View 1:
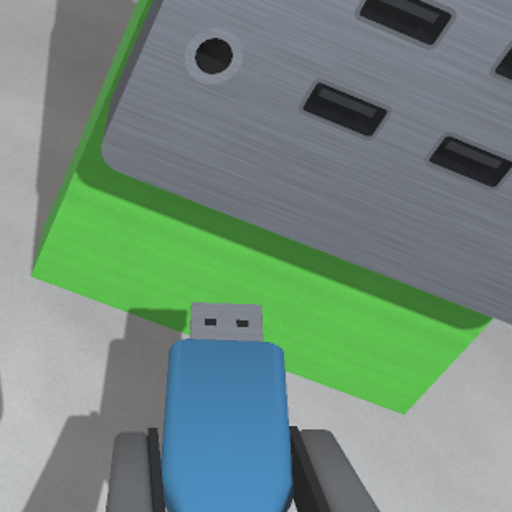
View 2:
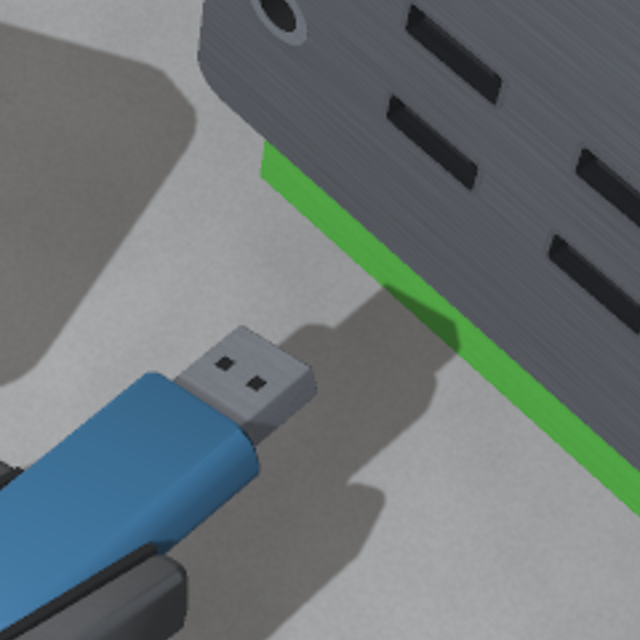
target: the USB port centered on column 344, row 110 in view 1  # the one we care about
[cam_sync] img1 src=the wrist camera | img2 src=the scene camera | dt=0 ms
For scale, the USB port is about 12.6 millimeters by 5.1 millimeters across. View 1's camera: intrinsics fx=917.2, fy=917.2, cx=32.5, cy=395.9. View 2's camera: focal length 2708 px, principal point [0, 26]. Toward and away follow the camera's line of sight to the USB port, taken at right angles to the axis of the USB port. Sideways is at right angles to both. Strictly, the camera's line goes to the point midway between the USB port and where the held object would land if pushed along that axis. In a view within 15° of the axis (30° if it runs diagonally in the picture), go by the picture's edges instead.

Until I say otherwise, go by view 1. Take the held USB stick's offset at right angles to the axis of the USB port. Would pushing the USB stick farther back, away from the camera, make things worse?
Yes

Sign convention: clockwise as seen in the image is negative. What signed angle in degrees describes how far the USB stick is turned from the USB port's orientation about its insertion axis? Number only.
23.0

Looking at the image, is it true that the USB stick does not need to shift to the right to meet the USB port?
No
